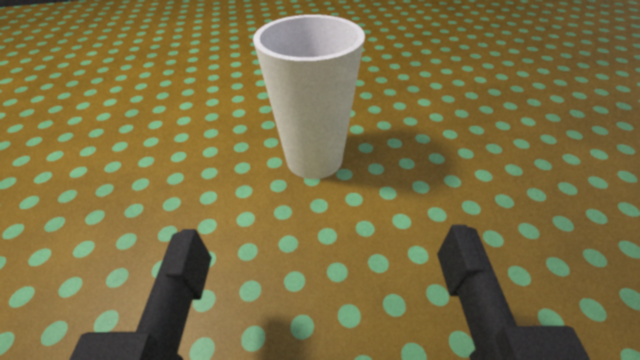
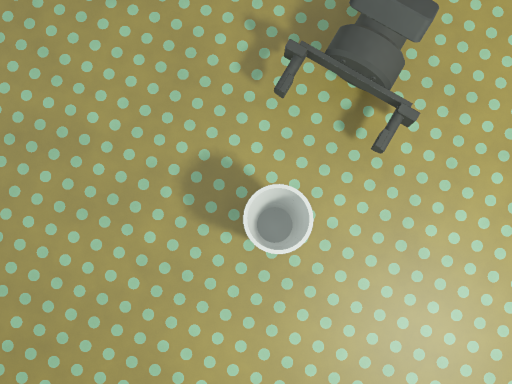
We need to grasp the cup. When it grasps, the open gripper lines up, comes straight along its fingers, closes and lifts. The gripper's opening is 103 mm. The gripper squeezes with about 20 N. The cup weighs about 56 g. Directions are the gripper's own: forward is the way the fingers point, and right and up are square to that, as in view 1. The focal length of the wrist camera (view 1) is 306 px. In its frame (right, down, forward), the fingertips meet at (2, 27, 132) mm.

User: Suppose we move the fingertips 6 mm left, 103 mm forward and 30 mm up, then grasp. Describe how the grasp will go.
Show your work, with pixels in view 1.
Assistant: Open fingertips: (223, 66) and (398, 62)
Their height above the table: 87 mm
Way in: clear.
The fingers overlap it by 21 mm from their tips.
Width at the pads: 58 mm
Once gripped, the pads press on it about 20° from head-on.
Weight: about 56 g
Center of mass: (312, 109)
The pads can hold that.
Answer: It's held firmly, and lifts cleanly.

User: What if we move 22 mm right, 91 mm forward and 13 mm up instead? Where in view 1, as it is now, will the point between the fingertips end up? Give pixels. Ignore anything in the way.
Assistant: (357, 99)

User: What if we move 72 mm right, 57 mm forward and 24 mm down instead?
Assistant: (439, 180)
